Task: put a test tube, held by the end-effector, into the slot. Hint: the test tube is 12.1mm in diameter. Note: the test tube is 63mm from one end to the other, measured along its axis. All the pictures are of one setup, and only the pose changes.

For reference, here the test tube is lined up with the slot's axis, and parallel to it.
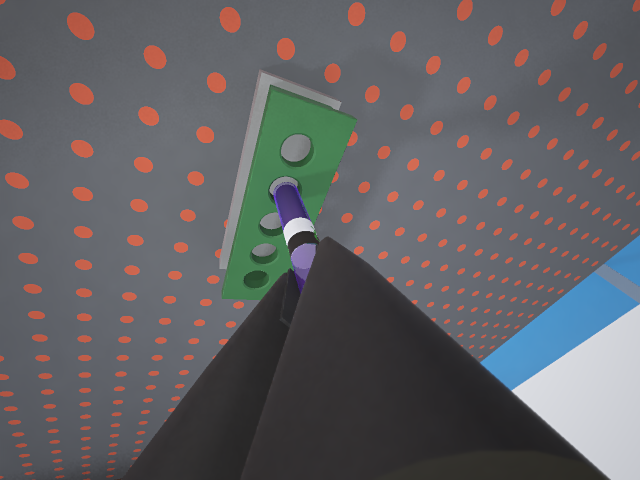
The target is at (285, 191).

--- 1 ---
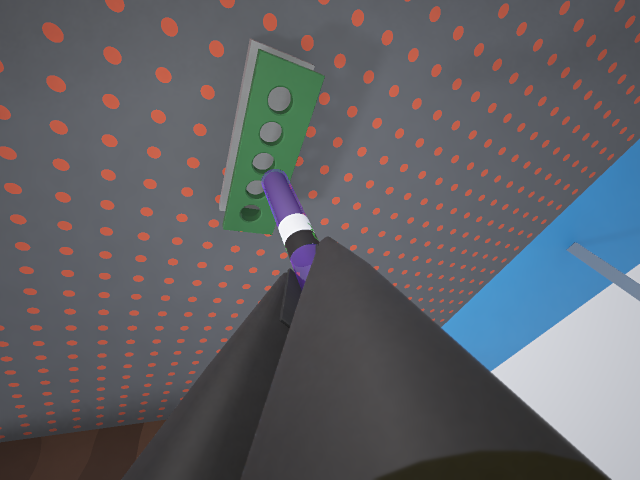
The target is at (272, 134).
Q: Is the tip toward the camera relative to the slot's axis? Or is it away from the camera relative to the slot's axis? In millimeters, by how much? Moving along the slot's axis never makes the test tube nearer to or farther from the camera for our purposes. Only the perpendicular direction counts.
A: toward, 5 mm
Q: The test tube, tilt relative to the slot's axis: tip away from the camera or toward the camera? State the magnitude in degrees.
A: toward, 8 degrees
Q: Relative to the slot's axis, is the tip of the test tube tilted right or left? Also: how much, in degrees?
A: left, 1 degree
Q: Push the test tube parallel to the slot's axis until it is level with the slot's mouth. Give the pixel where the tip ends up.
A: (256, 132)
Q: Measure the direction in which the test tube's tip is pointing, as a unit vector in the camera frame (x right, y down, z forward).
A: [-0.34, -0.71, 0.62]
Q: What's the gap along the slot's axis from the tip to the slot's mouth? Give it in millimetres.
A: 63 mm

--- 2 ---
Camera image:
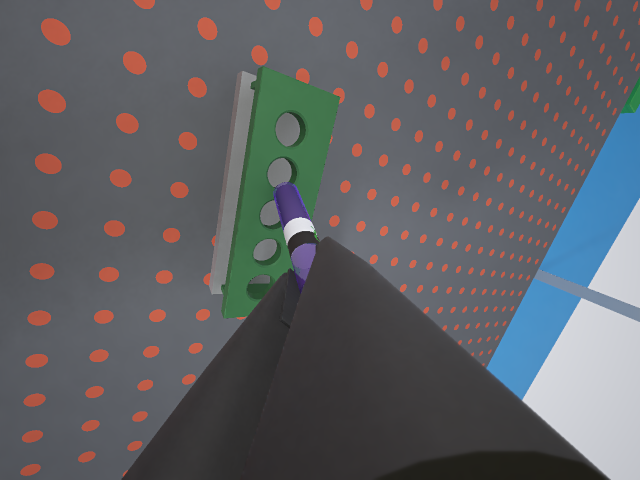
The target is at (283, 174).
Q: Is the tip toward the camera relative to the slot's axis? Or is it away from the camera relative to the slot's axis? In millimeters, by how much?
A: away, 4 mm
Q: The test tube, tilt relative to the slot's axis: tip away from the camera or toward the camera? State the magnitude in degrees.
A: away, 4 degrees
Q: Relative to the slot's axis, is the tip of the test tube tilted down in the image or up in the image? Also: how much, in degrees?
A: up, 20 degrees
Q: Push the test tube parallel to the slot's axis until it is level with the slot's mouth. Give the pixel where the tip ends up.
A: (284, 191)
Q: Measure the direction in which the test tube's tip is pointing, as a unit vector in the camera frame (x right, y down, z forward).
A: [-0.25, -0.61, 0.75]
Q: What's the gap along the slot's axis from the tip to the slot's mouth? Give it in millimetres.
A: 2 mm
